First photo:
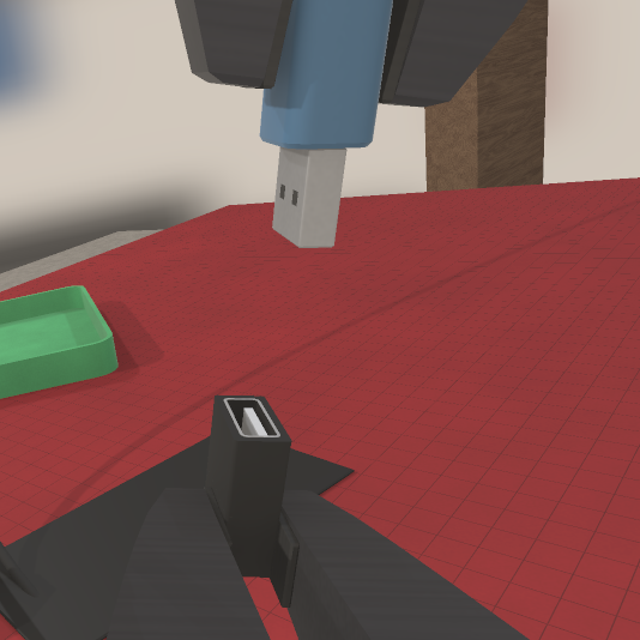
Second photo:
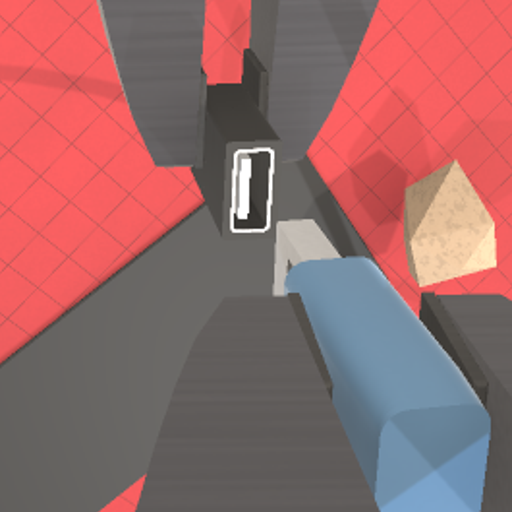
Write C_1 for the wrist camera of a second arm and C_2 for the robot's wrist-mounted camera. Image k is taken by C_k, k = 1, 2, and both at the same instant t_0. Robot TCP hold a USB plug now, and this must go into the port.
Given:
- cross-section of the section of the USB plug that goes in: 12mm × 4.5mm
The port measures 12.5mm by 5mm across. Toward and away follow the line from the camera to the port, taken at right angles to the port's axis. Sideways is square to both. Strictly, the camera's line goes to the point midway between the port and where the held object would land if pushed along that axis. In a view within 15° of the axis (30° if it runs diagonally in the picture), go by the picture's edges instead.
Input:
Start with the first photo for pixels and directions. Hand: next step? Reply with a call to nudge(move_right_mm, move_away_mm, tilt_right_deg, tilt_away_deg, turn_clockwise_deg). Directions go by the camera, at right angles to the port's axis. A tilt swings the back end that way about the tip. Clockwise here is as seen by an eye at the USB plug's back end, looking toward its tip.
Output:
nudge(-3.6, 3.2, 1, 2, 1)
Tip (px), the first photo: (301, 237)
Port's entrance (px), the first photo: (250, 416)
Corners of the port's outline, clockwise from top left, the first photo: (225, 399), (256, 400), (277, 436), (243, 435)
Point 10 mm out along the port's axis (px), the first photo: (258, 356)
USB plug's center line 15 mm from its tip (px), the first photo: (314, 118)
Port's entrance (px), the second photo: (251, 191)
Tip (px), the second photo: (292, 264)
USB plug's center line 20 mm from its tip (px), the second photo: (353, 358)
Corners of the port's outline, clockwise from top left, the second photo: (237, 152), (271, 151), (266, 228), (233, 230)
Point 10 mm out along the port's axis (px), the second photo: (270, 222)
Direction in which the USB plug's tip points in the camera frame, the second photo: [-0.12, -0.31, 0.94]
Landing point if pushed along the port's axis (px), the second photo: (236, 165)
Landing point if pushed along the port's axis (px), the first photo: (274, 429)
